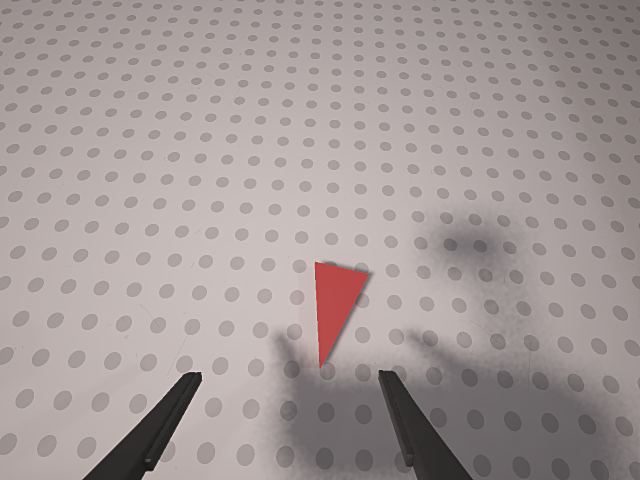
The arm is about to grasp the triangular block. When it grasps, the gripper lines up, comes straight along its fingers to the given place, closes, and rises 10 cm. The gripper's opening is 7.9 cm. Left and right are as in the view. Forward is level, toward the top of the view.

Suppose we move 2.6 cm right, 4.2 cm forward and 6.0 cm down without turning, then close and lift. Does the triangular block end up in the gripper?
Yes

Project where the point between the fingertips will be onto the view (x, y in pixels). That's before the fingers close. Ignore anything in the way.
(336, 301)

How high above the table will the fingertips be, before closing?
1.0 cm

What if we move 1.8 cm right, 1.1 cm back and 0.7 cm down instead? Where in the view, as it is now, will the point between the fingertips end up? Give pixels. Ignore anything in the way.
(329, 399)

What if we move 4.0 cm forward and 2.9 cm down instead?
(297, 296)

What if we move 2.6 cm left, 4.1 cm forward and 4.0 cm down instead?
(257, 297)

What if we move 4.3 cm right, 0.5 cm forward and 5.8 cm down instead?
(363, 358)

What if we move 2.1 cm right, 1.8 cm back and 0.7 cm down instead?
(336, 418)

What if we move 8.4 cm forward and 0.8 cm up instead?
(295, 202)

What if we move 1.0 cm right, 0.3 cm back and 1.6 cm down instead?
(313, 379)
